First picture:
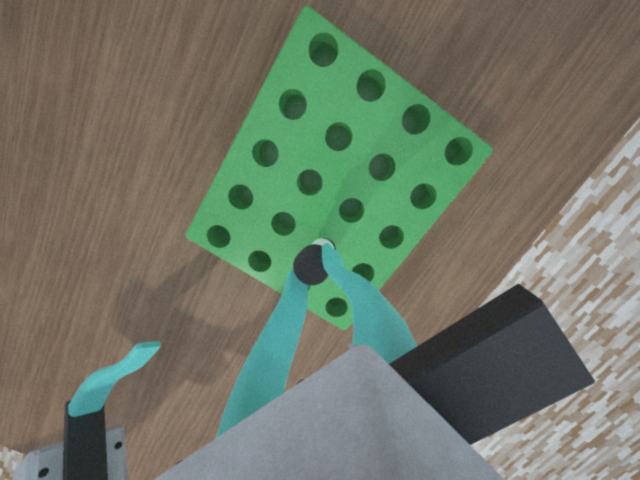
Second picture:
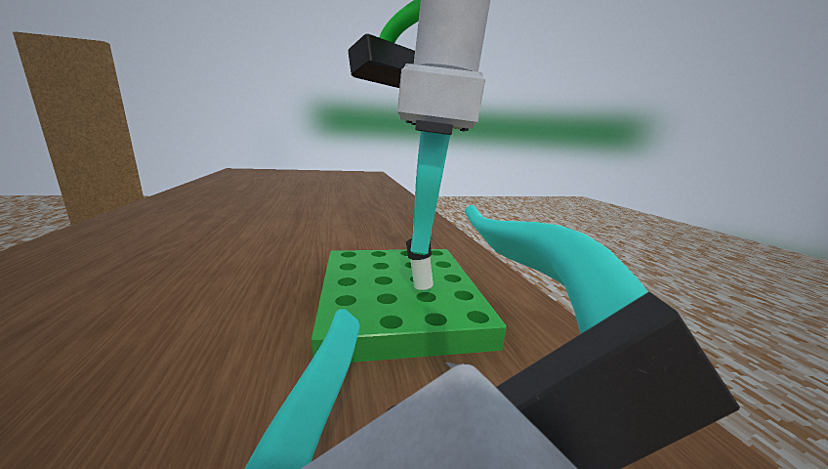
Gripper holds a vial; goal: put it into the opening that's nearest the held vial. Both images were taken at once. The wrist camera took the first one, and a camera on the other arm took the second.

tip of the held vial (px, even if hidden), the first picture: (322, 250)
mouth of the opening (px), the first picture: (324, 249)
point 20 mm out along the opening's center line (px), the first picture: (323, 259)
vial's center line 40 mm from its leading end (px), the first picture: (312, 265)
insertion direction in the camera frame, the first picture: [0.04, -0.29, 0.96]
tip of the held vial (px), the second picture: (423, 286)
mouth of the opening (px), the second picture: (426, 296)
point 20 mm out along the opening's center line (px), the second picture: (427, 277)
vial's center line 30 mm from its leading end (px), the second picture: (419, 255)
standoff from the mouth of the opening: 10.1 mm
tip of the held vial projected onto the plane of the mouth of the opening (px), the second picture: (423, 295)
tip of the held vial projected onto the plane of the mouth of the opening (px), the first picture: (322, 245)

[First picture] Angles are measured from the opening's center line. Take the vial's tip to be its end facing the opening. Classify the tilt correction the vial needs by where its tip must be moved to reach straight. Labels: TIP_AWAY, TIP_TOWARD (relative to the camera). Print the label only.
TIP_TOWARD

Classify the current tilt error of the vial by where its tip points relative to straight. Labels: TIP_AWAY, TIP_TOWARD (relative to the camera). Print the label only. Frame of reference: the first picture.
TIP_AWAY

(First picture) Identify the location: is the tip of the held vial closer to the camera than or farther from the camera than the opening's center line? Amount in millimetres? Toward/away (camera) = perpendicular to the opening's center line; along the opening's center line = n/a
closer, 3.0 mm

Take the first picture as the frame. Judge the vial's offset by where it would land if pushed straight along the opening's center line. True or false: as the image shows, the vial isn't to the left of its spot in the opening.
False

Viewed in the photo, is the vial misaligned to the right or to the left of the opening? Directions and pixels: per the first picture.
Left

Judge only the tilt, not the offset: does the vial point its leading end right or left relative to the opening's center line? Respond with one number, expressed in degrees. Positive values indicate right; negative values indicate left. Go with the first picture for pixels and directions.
7.0

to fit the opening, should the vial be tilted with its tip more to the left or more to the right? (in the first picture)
left

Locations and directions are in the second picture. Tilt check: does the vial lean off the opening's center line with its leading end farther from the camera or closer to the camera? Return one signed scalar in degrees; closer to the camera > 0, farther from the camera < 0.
0.4

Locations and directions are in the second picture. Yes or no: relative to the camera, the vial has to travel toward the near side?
Yes

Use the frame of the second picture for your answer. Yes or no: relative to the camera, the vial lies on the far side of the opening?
Yes

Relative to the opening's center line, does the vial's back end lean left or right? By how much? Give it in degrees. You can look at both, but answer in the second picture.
left, 10.1°

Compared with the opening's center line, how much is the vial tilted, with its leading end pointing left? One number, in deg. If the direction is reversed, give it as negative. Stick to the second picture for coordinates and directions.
-10.1
